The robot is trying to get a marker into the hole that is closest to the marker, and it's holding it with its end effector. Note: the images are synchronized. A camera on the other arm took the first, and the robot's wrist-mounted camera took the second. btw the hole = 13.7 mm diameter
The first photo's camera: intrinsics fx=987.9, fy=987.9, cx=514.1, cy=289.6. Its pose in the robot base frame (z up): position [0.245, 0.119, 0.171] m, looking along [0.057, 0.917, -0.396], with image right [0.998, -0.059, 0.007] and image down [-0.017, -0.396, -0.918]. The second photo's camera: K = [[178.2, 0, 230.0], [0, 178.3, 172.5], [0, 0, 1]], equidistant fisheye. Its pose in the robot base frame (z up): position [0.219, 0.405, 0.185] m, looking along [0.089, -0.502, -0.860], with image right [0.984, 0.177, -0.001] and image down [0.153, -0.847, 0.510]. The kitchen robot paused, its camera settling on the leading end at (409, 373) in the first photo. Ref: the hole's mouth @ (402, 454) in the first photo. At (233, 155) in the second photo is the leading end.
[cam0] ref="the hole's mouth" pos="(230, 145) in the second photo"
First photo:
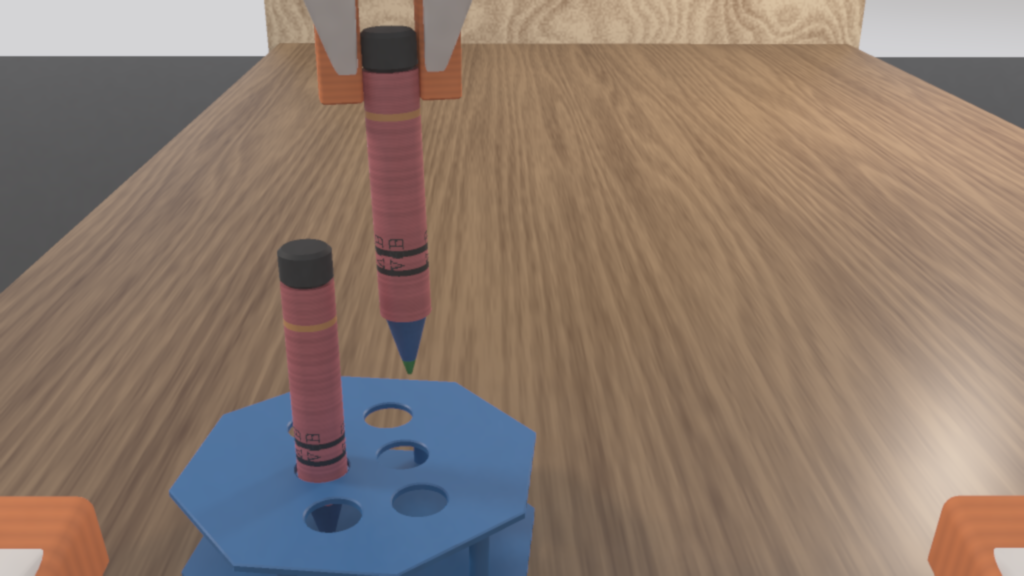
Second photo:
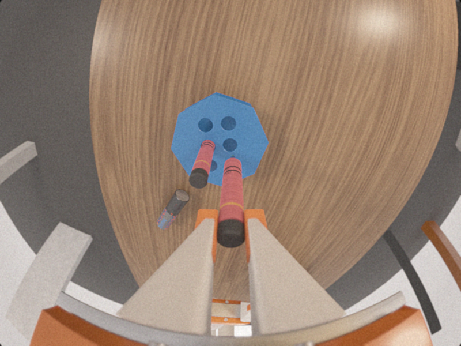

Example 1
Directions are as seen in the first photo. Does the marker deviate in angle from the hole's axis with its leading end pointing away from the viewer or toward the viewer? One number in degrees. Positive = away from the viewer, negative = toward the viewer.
0
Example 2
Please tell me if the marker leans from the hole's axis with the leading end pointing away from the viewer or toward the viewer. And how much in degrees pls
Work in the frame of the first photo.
0°
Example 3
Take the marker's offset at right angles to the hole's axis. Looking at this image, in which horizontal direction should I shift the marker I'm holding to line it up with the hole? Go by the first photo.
To the left.
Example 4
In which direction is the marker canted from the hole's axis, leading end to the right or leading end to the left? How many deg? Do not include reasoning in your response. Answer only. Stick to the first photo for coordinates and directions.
right, 1°
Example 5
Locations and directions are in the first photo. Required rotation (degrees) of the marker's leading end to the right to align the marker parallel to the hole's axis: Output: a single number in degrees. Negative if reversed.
-1
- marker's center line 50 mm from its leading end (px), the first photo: (397, 186)
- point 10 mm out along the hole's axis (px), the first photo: (401, 421)
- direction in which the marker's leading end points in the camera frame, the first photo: [0.02, 0.92, 0.40]
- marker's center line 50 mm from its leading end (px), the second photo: (232, 191)
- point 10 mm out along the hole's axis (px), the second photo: (229, 149)
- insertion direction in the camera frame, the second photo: [0.00, -0.51, 0.86]
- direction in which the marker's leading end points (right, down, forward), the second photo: [0.02, -0.51, 0.86]
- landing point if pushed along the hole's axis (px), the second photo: (232, 145)
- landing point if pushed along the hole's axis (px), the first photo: (413, 452)
